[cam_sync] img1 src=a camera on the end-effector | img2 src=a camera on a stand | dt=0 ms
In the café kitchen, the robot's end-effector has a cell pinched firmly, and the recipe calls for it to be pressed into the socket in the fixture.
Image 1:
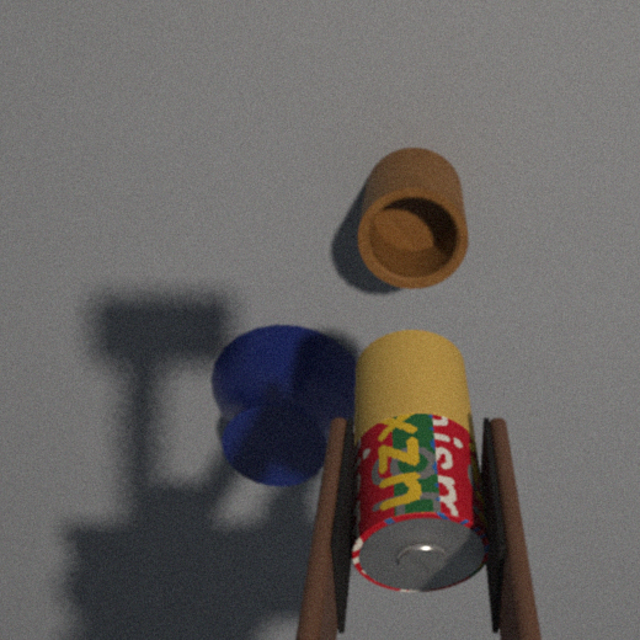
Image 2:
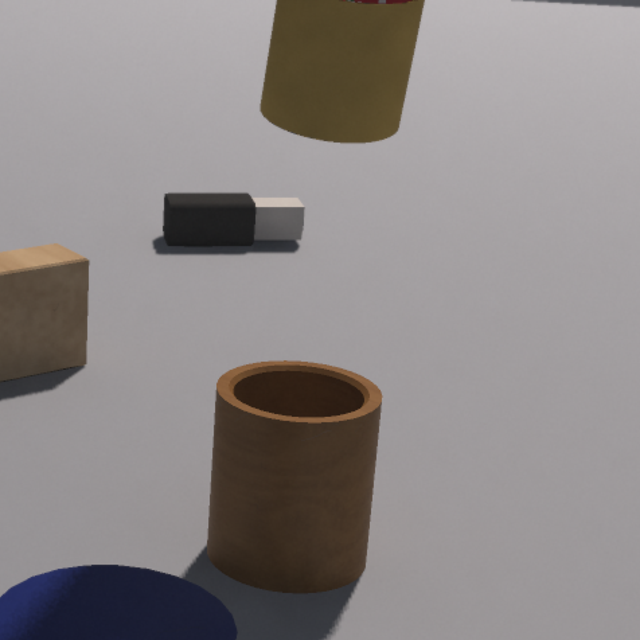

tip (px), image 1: (410, 370)
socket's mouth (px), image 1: (413, 240)
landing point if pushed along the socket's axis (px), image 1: (412, 261)
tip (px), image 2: (328, 118)
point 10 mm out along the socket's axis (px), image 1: (412, 255)
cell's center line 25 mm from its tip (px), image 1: (415, 451)
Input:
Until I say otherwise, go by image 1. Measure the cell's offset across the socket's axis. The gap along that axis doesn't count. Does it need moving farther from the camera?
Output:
No.
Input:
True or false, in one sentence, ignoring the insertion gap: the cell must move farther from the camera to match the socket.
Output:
False, it must not move farther from the camera.
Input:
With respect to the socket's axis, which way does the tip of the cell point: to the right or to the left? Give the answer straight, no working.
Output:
left
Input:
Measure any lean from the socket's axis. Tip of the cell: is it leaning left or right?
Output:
Left.
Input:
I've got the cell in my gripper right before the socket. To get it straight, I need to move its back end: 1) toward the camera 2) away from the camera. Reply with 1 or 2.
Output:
1
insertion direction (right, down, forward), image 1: [0.00, -0.50, 0.86]
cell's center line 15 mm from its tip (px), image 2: (342, 41)
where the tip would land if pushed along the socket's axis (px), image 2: (306, 403)
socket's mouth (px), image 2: (298, 390)
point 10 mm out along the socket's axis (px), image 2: (302, 344)
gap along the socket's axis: 58 mm
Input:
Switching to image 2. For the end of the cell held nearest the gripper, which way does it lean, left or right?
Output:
right
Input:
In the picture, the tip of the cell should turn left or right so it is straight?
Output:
right
